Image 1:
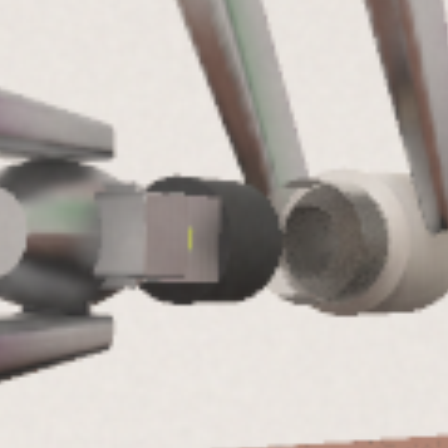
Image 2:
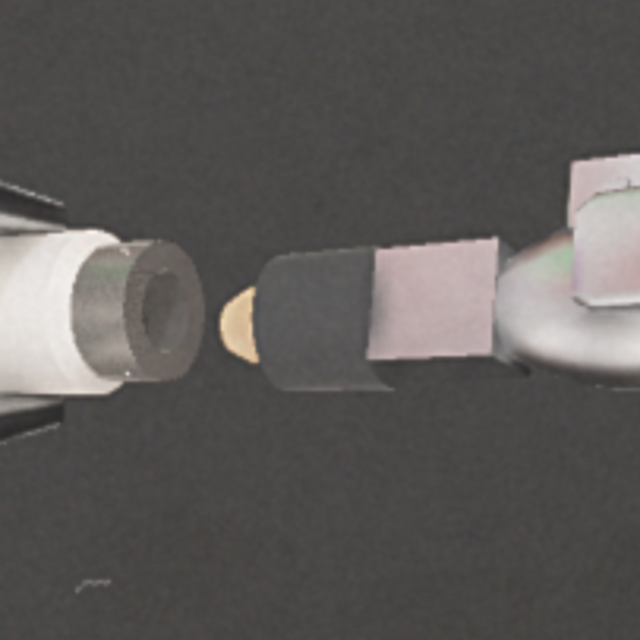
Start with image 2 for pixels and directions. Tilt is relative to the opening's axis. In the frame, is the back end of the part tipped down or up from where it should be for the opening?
up

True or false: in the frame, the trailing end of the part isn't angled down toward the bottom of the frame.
True

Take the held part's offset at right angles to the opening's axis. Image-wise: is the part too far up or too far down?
Too far down

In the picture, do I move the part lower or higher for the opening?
Move it higher in the picture.
